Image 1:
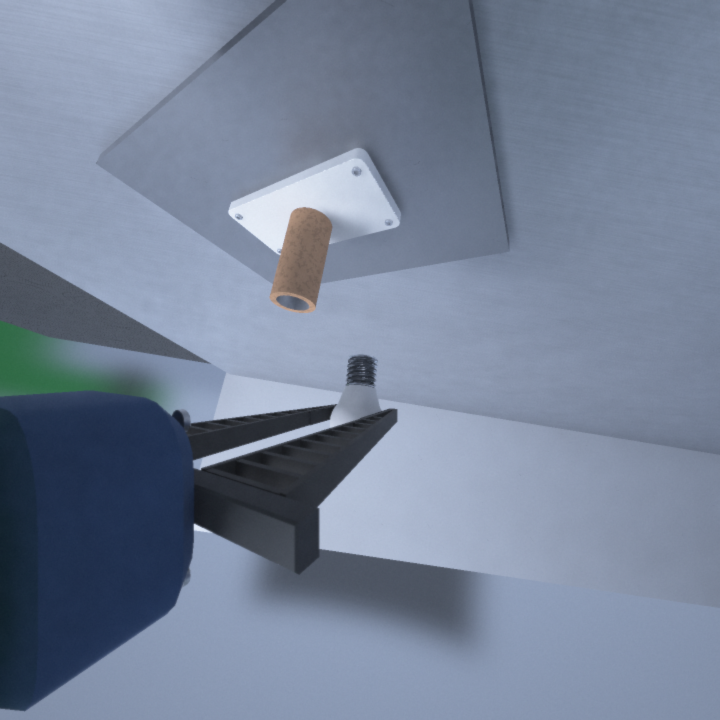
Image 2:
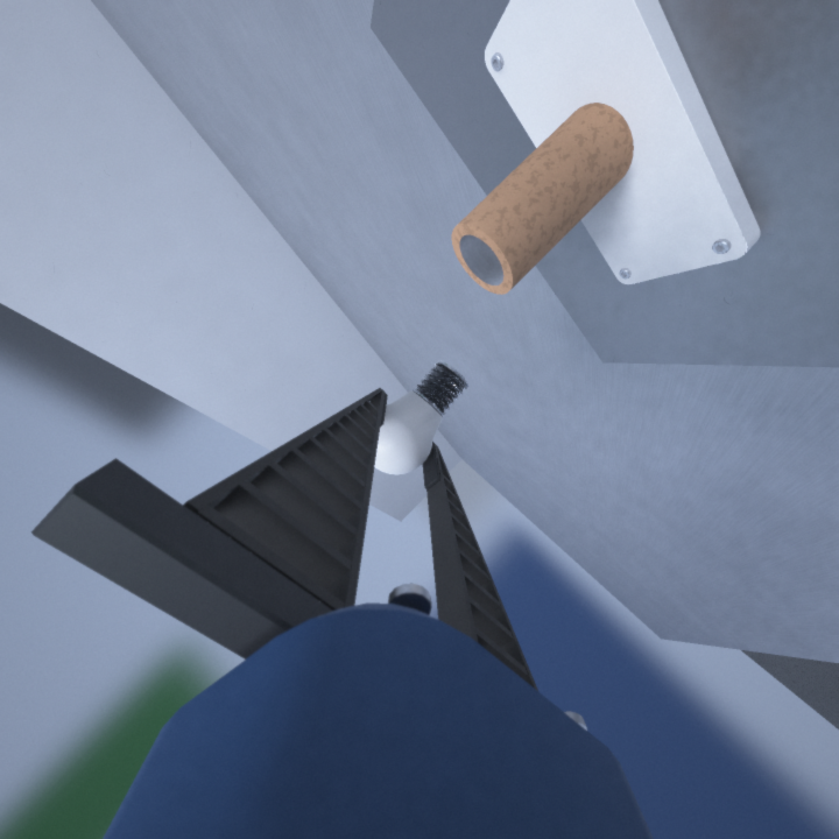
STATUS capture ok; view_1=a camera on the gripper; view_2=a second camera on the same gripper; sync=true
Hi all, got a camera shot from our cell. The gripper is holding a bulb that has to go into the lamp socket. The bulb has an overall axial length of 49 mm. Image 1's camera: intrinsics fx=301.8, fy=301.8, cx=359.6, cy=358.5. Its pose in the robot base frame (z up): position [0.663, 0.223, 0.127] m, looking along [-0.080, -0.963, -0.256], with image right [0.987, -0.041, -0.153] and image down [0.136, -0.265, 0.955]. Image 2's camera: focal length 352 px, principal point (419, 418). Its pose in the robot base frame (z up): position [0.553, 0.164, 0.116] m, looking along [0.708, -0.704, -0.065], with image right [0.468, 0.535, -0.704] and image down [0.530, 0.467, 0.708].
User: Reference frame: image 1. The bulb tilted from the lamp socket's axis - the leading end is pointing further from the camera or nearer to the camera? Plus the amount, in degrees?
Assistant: further, 3 degrees
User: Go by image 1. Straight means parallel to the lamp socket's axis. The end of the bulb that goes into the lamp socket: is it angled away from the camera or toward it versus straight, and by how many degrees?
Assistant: Away from the camera, 3°
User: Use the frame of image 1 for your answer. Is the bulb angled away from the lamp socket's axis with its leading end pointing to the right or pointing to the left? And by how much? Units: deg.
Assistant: left, 3 degrees
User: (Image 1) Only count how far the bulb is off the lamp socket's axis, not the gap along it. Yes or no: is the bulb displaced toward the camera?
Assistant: No
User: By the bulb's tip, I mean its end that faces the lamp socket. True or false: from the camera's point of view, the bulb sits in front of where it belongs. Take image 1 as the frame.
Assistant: False
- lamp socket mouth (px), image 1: (292, 303)
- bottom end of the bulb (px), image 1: (363, 358)
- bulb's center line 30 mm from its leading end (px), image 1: (358, 412)
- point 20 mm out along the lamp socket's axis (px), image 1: (284, 338)
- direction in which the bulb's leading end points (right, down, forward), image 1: [0.09, -0.95, 0.29]
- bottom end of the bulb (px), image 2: (453, 372)
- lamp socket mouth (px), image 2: (481, 261)
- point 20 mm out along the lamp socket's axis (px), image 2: (433, 307)
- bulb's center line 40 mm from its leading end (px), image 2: (389, 447)
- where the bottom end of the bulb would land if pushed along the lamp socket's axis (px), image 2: (488, 338)
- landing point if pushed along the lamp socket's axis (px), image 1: (368, 324)
